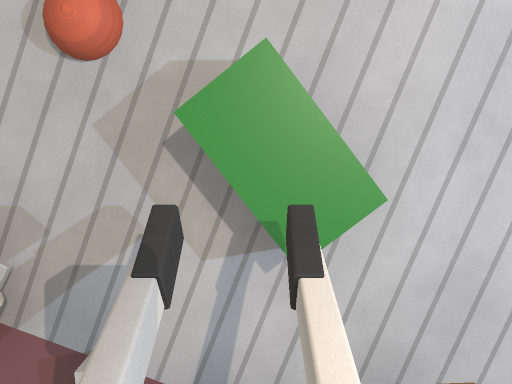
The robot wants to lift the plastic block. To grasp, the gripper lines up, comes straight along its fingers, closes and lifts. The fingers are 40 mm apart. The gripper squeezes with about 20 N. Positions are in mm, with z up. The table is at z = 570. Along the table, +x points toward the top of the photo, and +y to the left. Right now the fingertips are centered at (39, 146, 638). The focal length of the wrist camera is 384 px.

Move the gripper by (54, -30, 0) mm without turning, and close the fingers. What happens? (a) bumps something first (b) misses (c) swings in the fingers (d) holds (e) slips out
b

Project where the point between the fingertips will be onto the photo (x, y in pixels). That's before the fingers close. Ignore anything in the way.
(314, 77)
